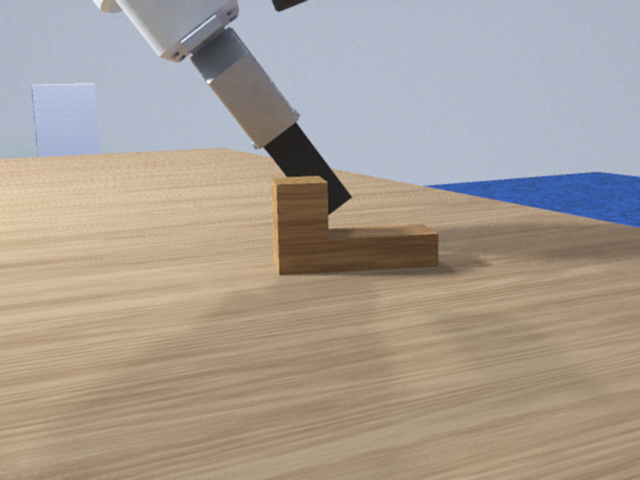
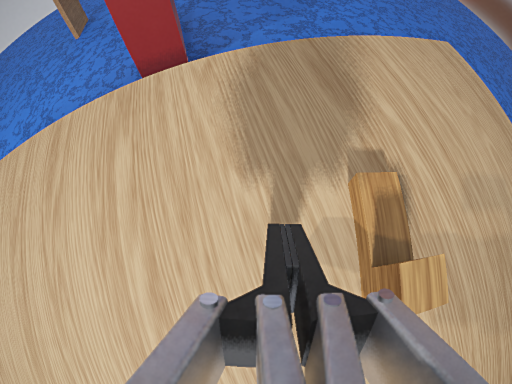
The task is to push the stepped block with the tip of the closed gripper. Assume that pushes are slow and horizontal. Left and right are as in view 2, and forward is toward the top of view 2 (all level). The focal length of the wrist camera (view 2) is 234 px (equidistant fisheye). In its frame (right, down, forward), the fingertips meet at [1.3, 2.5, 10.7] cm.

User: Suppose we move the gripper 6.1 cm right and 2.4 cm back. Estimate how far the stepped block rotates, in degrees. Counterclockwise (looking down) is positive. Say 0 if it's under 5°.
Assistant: 32

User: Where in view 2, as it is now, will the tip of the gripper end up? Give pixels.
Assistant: [399, 284]

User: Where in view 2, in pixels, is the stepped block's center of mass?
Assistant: [391, 253]
